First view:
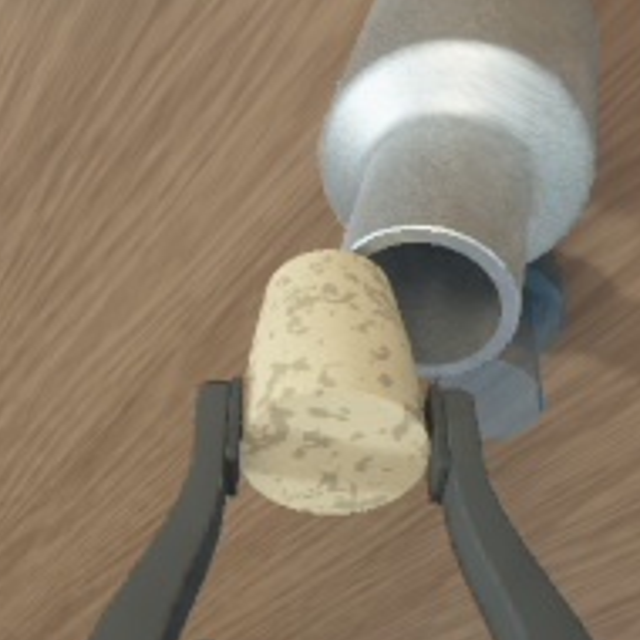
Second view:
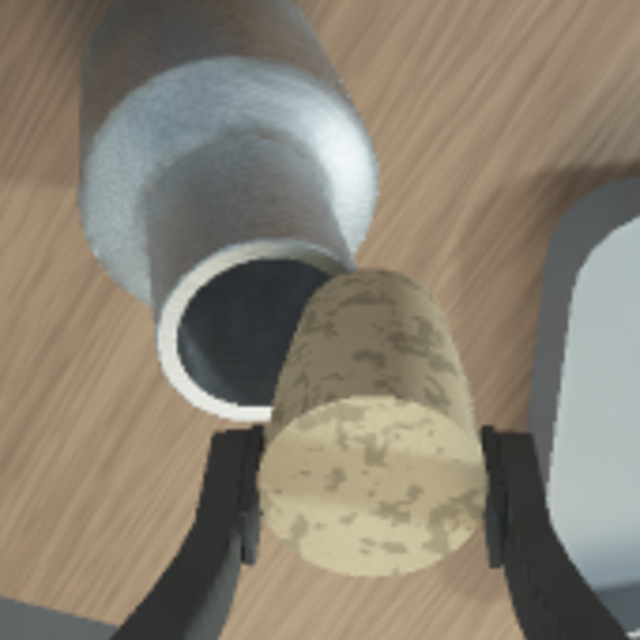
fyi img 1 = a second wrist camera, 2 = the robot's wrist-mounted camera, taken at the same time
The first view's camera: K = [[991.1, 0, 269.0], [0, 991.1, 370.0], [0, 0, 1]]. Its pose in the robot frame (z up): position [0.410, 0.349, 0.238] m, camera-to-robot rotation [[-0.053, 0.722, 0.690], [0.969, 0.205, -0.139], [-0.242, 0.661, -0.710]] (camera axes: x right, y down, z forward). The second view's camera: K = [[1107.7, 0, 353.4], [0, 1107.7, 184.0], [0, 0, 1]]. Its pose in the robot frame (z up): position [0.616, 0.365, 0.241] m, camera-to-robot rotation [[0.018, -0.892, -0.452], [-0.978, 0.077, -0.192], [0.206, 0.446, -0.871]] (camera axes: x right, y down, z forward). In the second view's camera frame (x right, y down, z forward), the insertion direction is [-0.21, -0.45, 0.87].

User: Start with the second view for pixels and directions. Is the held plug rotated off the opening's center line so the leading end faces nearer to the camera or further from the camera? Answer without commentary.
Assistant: further

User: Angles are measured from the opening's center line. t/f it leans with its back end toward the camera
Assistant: true

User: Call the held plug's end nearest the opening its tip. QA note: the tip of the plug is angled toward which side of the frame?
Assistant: Right

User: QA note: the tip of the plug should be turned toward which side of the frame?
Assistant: Left

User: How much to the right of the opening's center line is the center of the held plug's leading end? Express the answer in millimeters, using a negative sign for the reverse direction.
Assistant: 16

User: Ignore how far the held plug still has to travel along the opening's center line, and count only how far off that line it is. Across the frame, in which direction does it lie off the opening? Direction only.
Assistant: right
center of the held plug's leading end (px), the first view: (328, 300)
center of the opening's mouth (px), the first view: (421, 306)
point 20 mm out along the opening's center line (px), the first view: (405, 383)
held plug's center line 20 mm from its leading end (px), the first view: (331, 381)
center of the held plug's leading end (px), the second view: (373, 331)
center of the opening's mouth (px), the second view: (266, 334)
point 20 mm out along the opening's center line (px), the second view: (286, 417)
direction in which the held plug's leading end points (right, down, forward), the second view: [0.02, -0.43, 0.90]
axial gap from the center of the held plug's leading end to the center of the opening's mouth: 3 mm
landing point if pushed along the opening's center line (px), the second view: (369, 321)
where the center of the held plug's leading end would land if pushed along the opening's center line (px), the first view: (331, 291)
